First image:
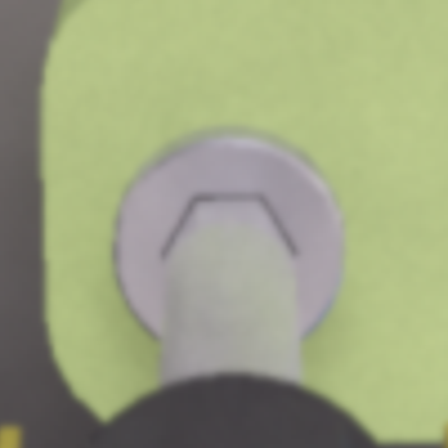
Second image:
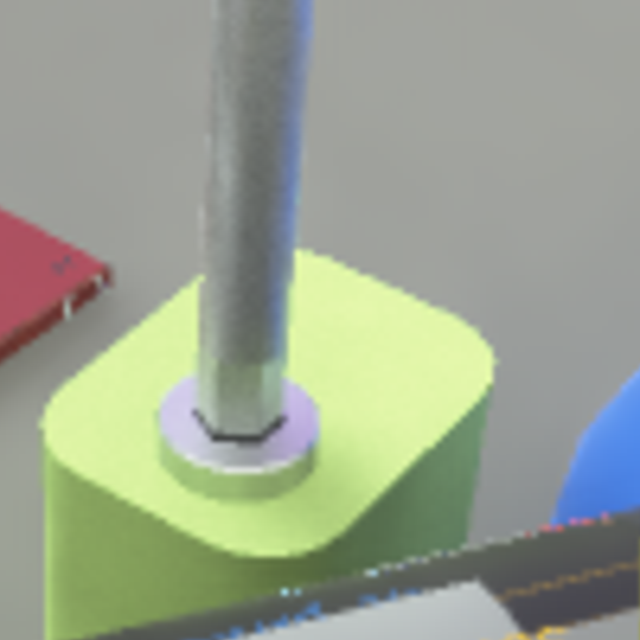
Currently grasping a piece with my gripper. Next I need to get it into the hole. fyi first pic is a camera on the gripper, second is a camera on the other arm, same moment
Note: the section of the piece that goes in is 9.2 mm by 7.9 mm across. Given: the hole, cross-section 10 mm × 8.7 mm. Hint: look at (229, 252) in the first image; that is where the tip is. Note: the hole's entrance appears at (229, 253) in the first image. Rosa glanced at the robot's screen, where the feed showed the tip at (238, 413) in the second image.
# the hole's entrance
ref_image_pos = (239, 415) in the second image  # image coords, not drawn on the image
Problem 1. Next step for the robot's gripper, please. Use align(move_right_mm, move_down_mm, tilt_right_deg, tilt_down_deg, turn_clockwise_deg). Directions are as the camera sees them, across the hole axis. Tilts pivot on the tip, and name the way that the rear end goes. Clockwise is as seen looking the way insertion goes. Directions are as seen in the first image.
align(0.0, 0.2, 0, 0, 0)
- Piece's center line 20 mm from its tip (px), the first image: (230, 323)
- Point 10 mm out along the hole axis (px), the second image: (244, 339)
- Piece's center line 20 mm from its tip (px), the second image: (247, 256)
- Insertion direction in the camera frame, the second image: [-0.05, 0.71, 0.70]
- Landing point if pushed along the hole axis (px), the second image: (238, 414)
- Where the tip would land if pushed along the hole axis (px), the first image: (229, 251)
